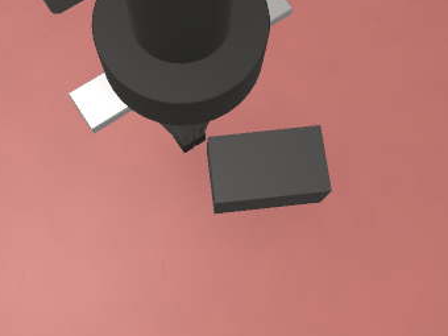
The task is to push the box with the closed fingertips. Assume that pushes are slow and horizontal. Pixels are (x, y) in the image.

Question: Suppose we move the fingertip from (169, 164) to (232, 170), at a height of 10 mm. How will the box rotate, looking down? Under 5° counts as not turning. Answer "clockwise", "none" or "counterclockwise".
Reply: none
